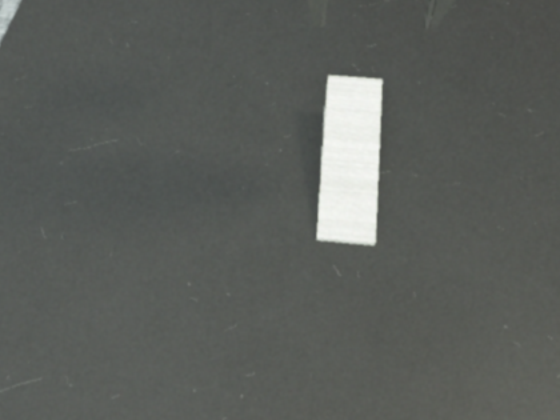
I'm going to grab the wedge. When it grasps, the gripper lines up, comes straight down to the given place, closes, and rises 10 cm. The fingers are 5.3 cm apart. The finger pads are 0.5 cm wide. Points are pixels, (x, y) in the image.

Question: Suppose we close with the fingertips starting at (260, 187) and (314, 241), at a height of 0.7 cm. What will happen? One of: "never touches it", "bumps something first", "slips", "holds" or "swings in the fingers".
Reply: never touches it
